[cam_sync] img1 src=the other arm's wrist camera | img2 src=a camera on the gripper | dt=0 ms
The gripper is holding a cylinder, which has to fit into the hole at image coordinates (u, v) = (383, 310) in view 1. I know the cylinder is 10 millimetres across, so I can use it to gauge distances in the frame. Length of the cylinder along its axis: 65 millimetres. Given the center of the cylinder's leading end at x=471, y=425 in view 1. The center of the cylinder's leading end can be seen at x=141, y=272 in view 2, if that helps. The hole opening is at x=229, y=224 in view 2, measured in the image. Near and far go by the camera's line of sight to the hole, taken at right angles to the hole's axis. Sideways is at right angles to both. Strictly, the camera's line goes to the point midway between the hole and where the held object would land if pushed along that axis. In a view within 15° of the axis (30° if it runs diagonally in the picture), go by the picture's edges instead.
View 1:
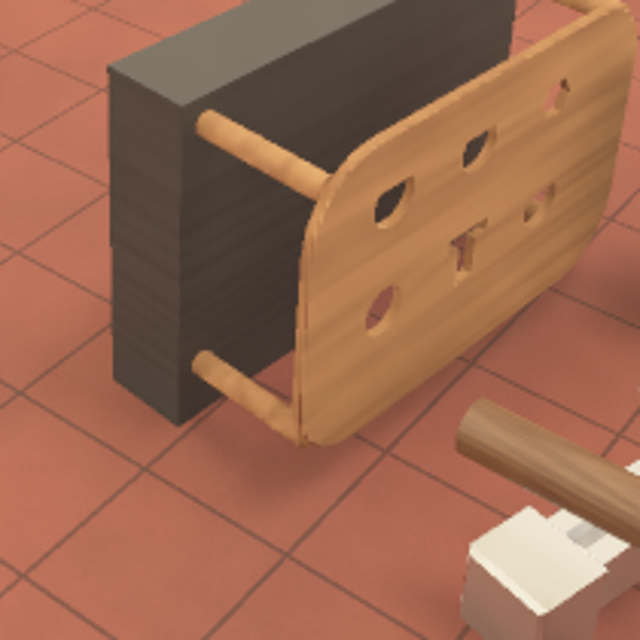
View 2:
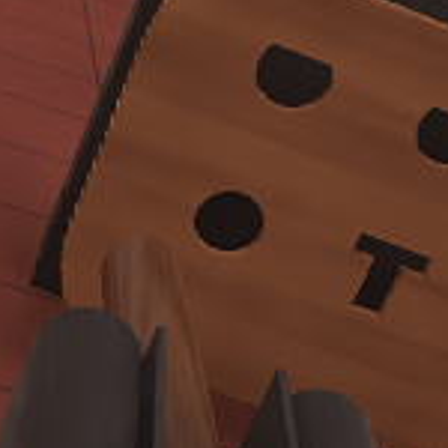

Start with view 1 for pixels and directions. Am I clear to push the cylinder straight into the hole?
No. Tilt the cylinder's tail end 5° down in the image, pivoting on its leading end. Shift the cylinder 8.9 mm up in the image and 10.0 mm away from the camera. Then push it straight in.
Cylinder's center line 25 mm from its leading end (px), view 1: x=611, y=498
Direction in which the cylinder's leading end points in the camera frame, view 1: [-0.76, -0.32, 0.57]
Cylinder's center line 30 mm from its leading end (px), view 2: x=158, y=396
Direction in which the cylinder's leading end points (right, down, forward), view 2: [-0.09, -0.30, 0.95]
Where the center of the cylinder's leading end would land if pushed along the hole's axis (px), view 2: x=146, y=187
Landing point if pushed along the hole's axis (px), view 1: x=335, y=339
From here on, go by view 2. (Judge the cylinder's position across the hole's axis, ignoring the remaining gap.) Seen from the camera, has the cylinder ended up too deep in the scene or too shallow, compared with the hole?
Too shallow
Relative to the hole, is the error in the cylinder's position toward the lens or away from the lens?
Toward the lens
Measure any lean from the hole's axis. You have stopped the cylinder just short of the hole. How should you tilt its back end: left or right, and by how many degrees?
Left, 5°
